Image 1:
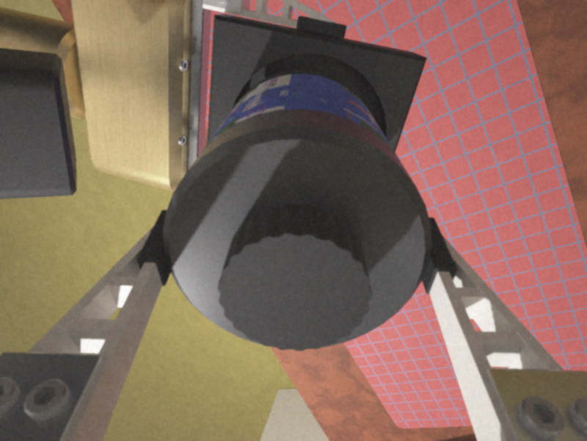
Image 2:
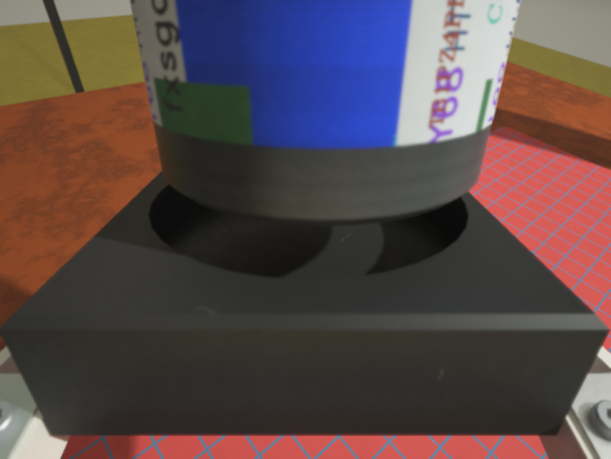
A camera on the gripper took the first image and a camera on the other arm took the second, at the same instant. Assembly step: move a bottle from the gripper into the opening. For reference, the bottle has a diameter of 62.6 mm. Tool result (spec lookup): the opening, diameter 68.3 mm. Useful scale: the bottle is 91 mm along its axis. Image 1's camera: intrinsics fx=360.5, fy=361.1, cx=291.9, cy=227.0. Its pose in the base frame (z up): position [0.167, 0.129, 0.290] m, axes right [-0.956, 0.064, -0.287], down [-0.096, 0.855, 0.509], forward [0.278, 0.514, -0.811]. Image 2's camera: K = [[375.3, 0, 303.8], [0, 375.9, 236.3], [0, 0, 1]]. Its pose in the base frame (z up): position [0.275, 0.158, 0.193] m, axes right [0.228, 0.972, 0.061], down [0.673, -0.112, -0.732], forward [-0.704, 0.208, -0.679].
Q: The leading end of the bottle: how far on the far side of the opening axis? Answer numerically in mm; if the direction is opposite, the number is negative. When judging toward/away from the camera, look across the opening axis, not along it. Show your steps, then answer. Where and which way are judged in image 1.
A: Image 1: leading end at (300, 149), opening at (306, 140)
Image 2: leading end at (318, 164), opening at (308, 193)
Let g be the gap along the axis, d the offset away from image 1's camera, and s the offset to the right in image 1
s ≈ -2.8 mm
In image 1 it looks 3.9 mm out along the axis: 0.3 g + 0.95 d + 0.03 s = 3.9
In image 2 it looks 6.2 mm out along the axis: 0.93 g + 0.07 d + 0.36 s = 6.2
Solving: g = 7.6 mm, d = 1.8 mm
Answer: +1.8
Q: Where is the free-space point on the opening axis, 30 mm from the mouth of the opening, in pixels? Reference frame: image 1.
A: (307, 165)
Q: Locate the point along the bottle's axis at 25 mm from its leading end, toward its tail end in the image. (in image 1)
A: (299, 173)
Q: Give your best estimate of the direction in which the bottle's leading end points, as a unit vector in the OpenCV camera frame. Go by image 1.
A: [0.03, -0.52, 0.86]
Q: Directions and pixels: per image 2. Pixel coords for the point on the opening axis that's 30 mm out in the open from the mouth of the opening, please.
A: (308, 45)
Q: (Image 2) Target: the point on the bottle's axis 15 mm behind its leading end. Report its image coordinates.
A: (320, 88)
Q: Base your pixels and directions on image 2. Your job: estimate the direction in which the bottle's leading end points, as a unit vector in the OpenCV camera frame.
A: [0.00, 0.88, 0.47]
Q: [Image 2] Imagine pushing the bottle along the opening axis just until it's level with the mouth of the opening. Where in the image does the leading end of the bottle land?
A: (318, 197)
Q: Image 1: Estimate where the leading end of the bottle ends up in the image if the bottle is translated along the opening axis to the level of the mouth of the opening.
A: (300, 144)
